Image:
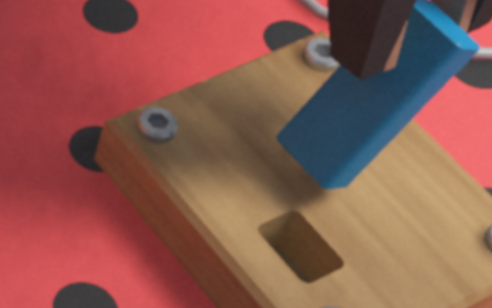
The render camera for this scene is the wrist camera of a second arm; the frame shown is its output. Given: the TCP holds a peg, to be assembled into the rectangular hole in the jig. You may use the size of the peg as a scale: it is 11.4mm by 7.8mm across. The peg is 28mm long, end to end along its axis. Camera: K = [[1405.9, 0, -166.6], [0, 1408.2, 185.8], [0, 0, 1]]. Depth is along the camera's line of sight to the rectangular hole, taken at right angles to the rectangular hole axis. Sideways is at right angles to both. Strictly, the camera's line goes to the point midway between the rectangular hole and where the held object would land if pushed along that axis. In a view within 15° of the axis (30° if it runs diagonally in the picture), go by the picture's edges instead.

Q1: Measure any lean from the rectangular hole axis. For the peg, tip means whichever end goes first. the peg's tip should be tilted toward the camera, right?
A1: no
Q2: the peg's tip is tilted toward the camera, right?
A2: yes
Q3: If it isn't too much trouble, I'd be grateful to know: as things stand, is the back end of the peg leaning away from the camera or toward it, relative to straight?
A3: Away
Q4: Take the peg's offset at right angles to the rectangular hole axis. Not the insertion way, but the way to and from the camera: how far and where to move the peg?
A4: 12 mm closer to the camera
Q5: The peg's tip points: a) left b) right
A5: a
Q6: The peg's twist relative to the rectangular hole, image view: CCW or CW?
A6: CCW
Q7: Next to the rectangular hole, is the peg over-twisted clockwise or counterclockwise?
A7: counterclockwise
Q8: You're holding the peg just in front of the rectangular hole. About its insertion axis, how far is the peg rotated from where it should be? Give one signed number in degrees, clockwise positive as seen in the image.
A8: -5°
